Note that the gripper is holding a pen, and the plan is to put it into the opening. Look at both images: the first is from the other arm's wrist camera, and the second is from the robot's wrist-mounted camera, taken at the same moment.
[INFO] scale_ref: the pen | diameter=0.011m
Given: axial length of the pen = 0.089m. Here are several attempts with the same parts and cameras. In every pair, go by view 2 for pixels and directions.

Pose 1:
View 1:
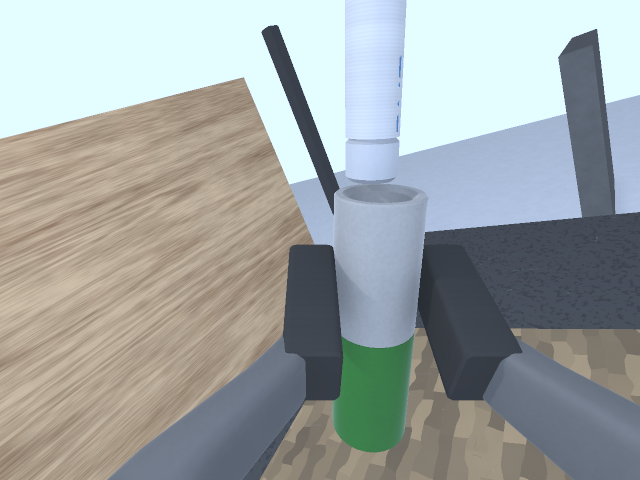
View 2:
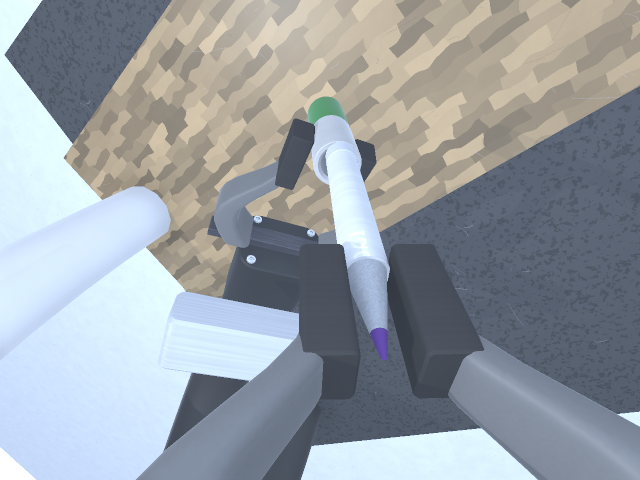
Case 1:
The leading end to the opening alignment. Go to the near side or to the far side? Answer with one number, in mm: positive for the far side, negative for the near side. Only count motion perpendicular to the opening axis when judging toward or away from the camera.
+4.4

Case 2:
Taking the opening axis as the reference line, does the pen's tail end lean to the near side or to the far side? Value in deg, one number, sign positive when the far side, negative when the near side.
0

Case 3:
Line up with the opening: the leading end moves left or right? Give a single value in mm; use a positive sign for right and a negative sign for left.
-1.8

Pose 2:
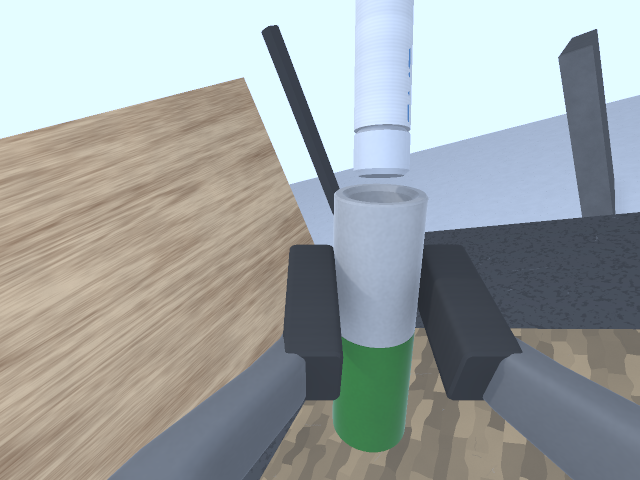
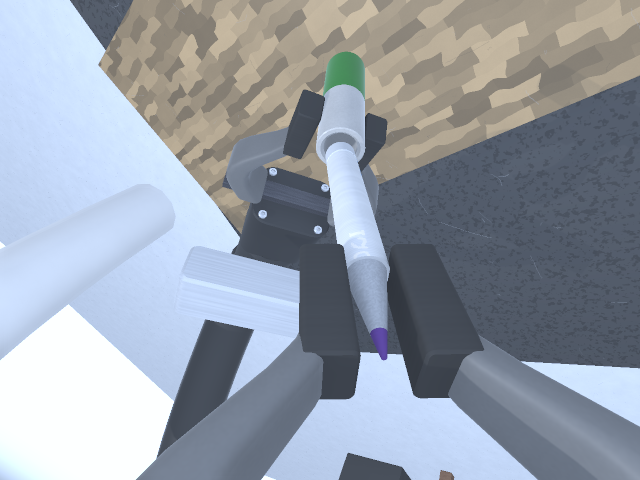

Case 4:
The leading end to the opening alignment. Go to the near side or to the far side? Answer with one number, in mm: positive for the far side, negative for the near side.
0.0

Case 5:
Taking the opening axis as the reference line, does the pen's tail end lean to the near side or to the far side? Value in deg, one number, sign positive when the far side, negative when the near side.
-15

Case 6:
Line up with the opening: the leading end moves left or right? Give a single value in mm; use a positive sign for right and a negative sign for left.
0.0

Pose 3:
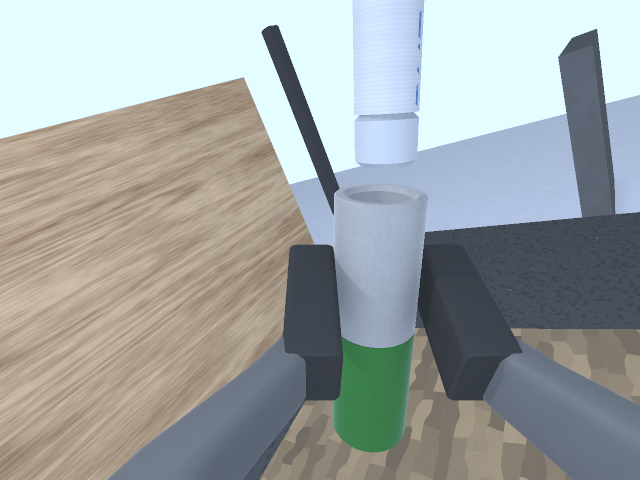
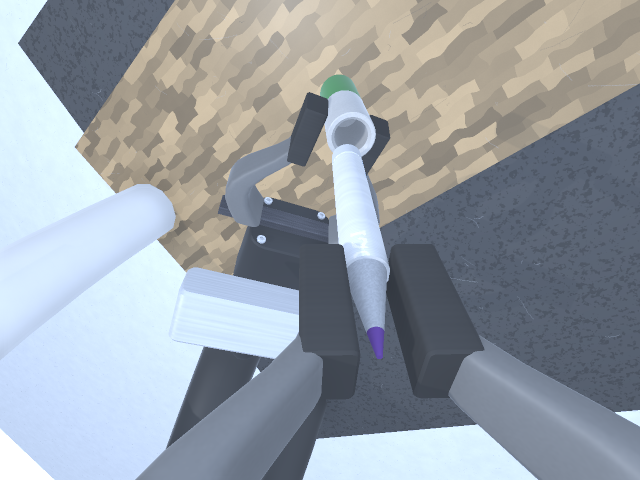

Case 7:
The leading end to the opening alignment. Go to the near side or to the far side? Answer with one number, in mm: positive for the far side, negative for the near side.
-4.3

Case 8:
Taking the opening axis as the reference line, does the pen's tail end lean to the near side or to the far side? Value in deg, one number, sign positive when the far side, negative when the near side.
-2

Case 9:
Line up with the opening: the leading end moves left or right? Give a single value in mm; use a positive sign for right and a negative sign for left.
+3.9

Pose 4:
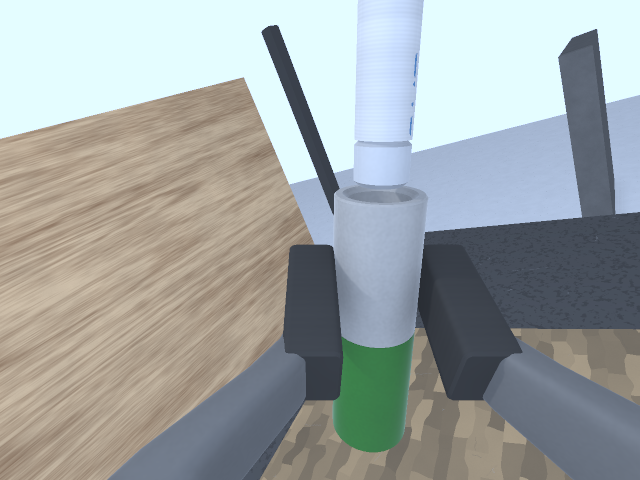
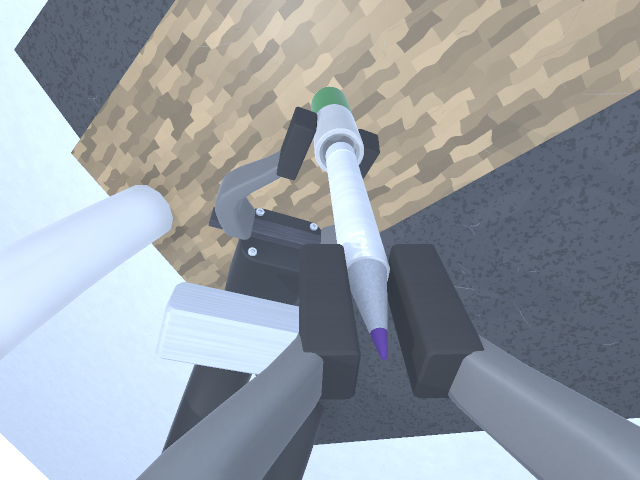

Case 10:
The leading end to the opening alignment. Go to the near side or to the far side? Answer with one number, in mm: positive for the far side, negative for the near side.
0.0

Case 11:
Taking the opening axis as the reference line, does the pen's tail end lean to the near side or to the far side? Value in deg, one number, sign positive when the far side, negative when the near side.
0

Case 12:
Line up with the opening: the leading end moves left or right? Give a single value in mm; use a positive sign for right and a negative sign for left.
0.0

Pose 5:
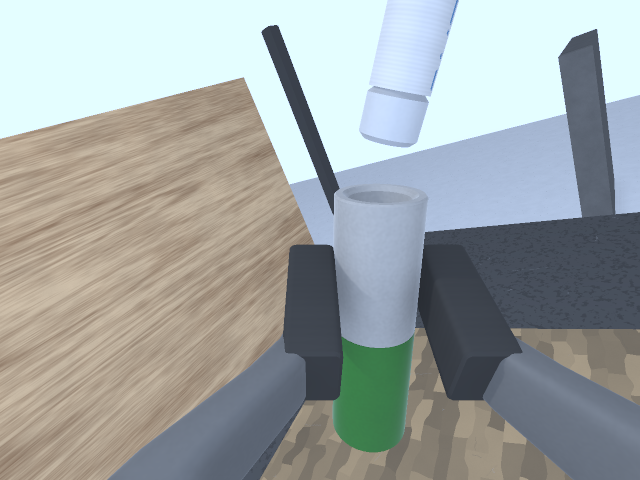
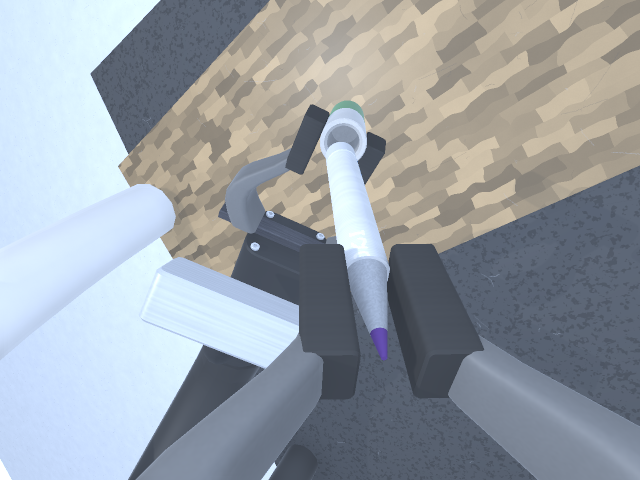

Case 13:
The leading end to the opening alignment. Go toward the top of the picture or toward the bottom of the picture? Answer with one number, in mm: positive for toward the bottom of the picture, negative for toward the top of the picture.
-2.2

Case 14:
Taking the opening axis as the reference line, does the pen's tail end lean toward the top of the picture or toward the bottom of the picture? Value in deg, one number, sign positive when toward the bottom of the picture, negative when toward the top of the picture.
+9

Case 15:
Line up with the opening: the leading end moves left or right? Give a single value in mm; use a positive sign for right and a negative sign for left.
+0.8
